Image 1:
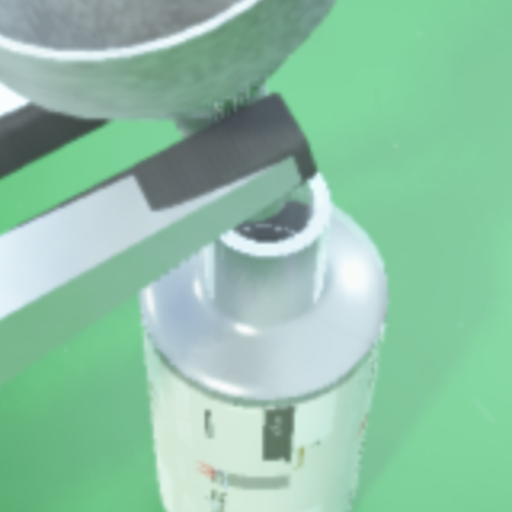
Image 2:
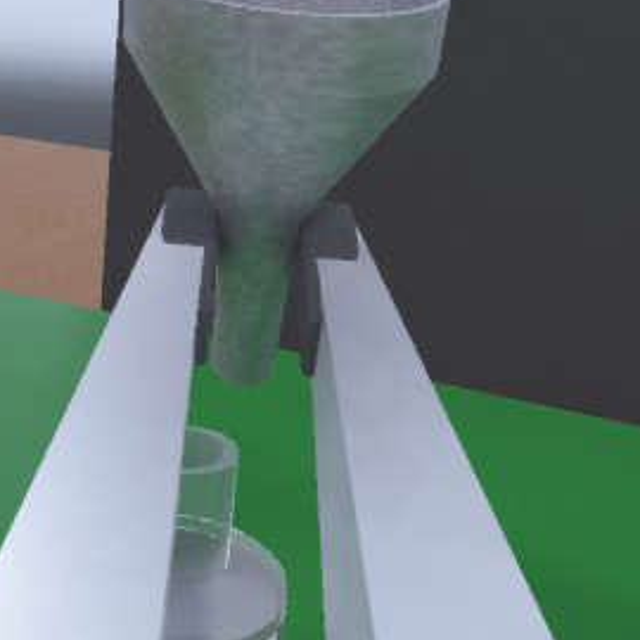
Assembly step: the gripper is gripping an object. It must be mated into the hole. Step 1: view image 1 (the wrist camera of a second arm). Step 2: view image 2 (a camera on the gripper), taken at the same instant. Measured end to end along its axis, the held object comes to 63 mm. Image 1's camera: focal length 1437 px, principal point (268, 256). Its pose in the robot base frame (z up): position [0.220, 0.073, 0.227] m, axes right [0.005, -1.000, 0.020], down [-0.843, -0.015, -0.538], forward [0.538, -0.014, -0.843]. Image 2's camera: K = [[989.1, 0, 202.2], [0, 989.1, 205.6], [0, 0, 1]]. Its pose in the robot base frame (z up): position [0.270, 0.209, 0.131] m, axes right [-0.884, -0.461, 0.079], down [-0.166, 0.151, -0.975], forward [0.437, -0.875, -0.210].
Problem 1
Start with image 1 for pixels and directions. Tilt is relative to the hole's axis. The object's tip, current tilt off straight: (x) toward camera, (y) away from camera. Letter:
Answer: y
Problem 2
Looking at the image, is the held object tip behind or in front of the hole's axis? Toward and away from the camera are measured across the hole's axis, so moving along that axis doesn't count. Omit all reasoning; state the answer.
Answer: in front
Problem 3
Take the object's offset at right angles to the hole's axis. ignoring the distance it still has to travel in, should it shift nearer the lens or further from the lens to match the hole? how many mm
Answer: further from the lens, 10 mm
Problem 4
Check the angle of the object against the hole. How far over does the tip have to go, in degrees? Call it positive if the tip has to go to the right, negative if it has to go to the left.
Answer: -12°
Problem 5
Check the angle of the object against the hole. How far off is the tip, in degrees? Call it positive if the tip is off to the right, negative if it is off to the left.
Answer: +12°
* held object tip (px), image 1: (254, 188)
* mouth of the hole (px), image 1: (266, 202)
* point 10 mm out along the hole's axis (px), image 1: (268, 161)
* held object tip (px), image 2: (242, 367)
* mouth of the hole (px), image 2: (184, 447)
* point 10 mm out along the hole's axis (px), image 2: (188, 392)
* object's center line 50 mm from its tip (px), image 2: (277, 66)
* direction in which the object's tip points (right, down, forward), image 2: [-0.08, 0.90, 0.43]
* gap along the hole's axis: 18 mm
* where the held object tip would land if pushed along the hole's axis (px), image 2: (232, 468)
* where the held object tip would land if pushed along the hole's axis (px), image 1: (253, 260)
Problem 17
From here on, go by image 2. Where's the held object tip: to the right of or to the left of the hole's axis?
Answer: right
